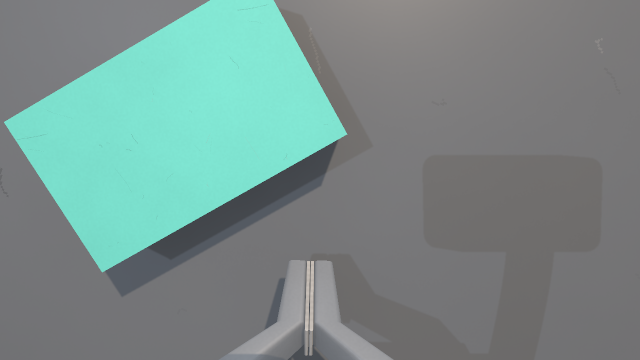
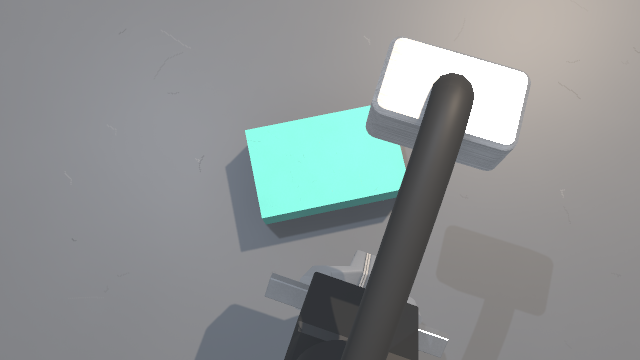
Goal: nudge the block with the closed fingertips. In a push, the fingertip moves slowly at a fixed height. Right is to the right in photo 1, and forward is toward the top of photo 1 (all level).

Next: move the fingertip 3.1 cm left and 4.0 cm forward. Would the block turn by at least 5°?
No
